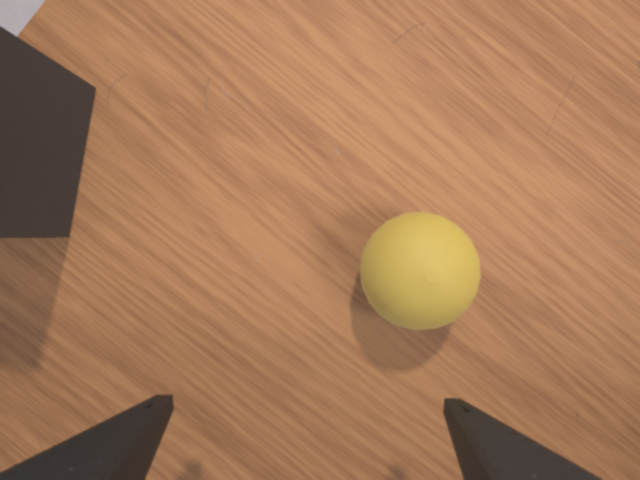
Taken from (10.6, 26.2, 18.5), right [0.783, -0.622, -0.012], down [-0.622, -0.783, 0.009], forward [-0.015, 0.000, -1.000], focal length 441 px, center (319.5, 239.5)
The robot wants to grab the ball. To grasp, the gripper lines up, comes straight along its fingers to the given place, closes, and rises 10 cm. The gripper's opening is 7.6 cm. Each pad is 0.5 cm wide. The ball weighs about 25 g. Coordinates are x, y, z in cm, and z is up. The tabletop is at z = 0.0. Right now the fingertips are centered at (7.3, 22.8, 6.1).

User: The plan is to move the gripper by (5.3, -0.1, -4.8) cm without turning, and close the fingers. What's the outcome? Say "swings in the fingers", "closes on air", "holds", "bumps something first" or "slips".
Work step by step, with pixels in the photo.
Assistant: Open fingertips: (324, 274) and (521, 275)
Their height above the table: 1.4 cm
Way in: clear.
The fingers overlap it by 2.9 cm from their tips.
Width at the pads: 4.2 cm
Once gripped, the pads press on it head-on.
Weight: about 25 g
Center of mass: (418, 270)
The pads can hold that.
Answer: holds
